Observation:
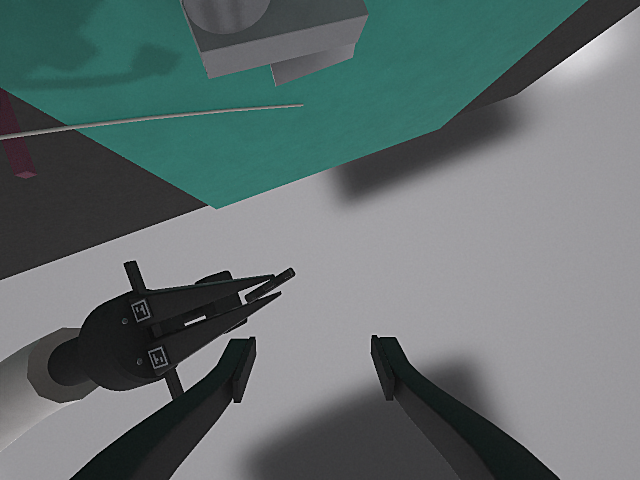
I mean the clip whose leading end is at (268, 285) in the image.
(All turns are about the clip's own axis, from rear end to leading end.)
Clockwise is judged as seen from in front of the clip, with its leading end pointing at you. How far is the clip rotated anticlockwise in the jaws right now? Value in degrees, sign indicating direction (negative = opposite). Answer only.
10

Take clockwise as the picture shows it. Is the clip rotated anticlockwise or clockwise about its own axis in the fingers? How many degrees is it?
anticlockwise, 10°
